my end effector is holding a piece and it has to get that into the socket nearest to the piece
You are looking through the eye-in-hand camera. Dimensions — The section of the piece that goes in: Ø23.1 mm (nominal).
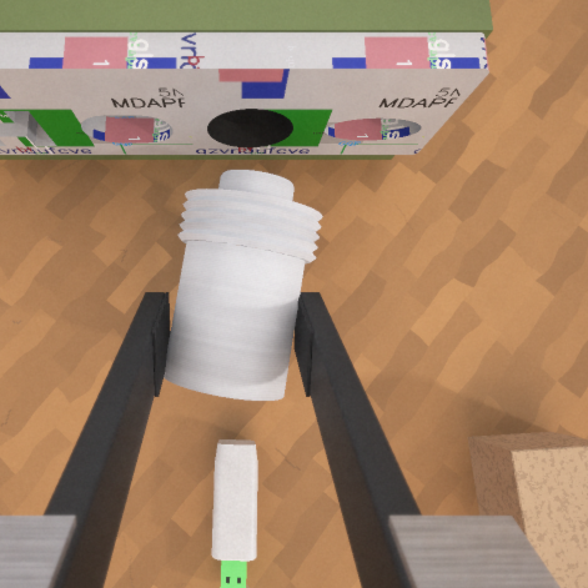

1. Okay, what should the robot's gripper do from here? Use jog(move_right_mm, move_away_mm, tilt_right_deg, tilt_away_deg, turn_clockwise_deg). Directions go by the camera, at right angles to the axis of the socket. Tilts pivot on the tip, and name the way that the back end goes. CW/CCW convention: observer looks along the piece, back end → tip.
jog(-2.2, -6.2, 10, -7, 0)

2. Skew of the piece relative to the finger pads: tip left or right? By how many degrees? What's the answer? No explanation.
10° right

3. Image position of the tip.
[257, 180]

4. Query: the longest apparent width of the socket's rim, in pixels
86

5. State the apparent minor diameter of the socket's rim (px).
39

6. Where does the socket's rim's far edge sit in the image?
[250, 147]

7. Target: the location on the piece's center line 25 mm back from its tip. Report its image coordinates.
[244, 259]

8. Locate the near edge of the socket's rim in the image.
[249, 108]

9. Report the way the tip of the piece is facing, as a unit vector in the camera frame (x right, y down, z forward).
[0.17, -0.98, 0.10]

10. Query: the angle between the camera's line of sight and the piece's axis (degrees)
77

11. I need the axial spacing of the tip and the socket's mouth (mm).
14

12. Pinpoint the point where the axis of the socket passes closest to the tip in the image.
[250, 172]

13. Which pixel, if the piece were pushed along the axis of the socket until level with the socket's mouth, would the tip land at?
[257, 138]
